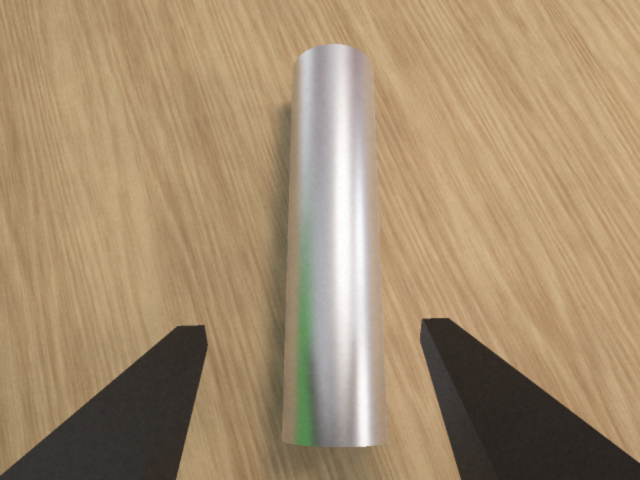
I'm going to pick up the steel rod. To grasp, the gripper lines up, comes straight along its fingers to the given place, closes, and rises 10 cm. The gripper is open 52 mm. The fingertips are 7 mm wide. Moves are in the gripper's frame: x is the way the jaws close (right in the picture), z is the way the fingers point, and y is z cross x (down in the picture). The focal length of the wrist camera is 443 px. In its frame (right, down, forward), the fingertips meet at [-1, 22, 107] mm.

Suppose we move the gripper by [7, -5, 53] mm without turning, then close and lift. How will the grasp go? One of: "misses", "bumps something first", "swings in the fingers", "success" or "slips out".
success

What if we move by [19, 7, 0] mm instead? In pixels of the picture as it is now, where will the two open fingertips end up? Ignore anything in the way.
[287, 356] and [493, 349]

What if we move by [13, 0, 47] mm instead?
[272, 244] and [426, 240]

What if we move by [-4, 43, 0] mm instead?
[212, 455] and [394, 448]

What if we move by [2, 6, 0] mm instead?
[218, 352] and [427, 345]

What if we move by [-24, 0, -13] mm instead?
[83, 376] and [325, 368]

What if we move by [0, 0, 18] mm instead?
[219, 293] and [405, 287]

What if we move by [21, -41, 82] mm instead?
[293, 98] and [435, 95]
